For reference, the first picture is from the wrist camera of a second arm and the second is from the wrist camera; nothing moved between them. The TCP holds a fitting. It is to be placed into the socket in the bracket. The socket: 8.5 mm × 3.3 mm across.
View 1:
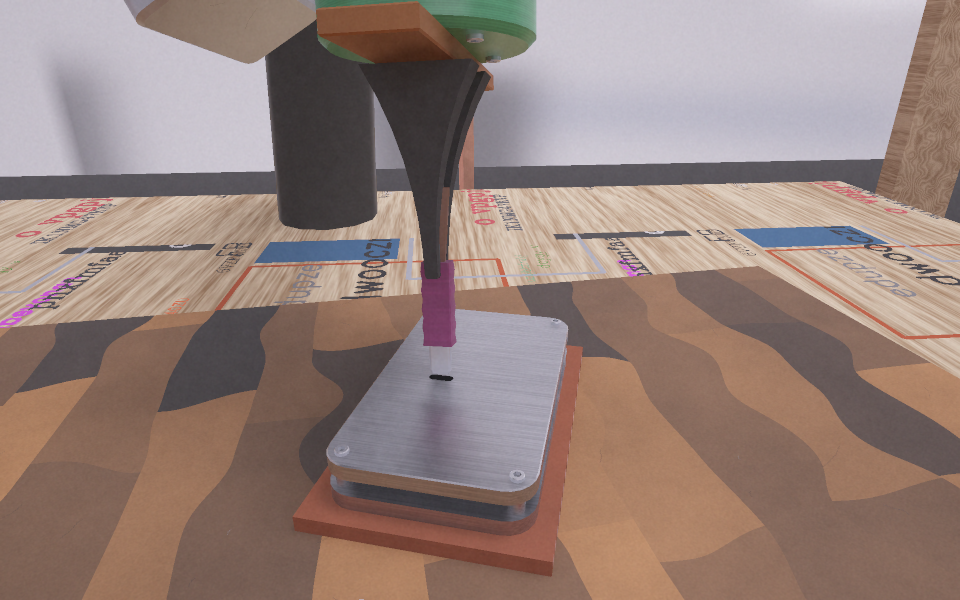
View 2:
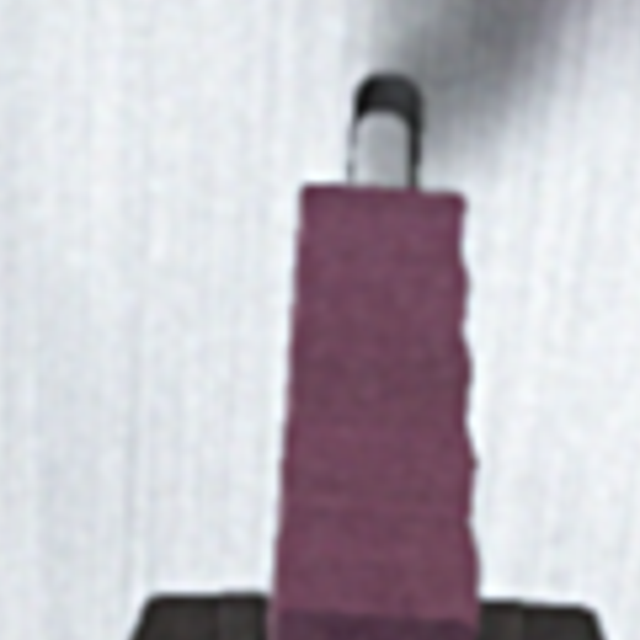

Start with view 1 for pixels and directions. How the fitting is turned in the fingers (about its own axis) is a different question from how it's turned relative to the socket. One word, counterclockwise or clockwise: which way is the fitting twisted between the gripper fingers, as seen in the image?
clockwise

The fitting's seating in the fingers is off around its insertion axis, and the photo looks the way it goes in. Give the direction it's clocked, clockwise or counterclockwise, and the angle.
clockwise, 3°

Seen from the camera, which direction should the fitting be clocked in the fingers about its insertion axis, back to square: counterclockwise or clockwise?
counterclockwise

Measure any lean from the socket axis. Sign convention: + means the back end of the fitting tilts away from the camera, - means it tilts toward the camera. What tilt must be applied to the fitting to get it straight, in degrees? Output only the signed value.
-12
